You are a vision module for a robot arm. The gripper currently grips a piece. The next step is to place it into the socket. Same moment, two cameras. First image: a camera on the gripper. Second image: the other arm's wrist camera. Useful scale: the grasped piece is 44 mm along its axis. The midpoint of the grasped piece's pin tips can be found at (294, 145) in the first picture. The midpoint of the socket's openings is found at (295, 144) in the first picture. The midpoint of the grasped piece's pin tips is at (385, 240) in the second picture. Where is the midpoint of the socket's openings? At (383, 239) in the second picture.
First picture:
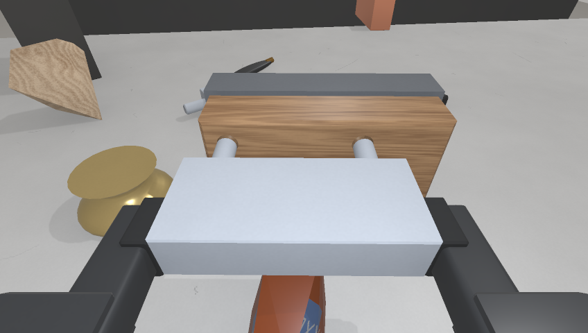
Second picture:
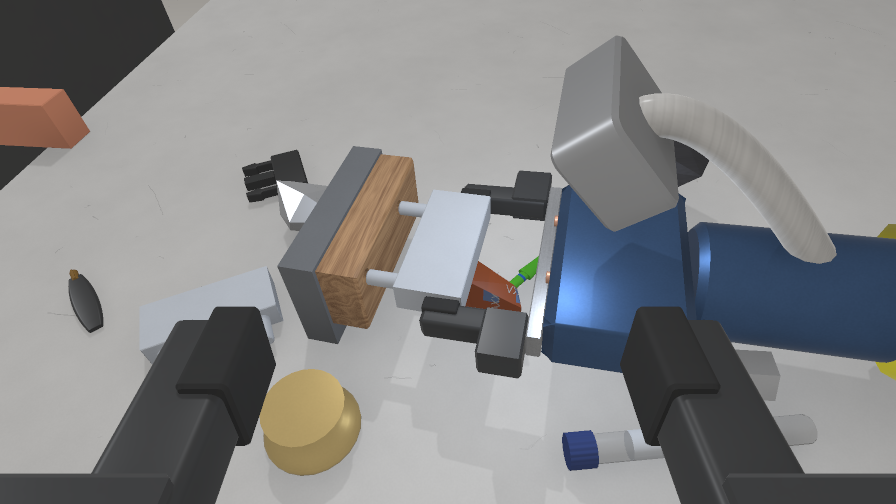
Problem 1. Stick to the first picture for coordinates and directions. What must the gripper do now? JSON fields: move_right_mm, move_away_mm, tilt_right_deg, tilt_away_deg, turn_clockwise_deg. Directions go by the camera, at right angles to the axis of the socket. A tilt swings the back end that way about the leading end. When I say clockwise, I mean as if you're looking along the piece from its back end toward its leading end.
{"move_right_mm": 0.0, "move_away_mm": 0.0, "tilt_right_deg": 0, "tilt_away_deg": 0, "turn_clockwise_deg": 0}
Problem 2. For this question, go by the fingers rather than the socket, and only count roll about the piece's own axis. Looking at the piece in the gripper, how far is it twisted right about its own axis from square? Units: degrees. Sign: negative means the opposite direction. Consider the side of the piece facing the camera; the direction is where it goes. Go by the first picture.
0.0
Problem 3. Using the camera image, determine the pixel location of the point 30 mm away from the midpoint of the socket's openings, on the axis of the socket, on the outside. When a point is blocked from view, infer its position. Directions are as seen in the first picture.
(294, 210)
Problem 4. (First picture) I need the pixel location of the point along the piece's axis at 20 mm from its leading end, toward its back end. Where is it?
(294, 186)
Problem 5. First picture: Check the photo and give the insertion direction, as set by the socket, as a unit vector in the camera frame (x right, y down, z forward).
[0.01, -0.65, 0.76]
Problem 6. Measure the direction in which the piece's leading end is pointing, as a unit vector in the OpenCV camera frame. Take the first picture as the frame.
[0.01, -0.65, 0.76]
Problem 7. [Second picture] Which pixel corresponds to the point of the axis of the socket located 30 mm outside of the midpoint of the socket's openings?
(445, 248)
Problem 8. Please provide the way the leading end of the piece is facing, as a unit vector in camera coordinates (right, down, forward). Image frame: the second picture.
[-0.97, -0.14, 0.21]
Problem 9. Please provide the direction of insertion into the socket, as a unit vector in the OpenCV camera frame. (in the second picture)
[-0.97, -0.14, 0.21]
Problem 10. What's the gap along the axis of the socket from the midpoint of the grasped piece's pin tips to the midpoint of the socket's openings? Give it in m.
0.0010 m
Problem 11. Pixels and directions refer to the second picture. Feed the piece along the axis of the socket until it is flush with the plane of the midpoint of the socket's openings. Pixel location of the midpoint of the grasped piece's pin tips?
(383, 239)
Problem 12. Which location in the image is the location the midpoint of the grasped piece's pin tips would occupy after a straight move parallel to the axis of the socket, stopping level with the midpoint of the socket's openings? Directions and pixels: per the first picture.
(294, 144)
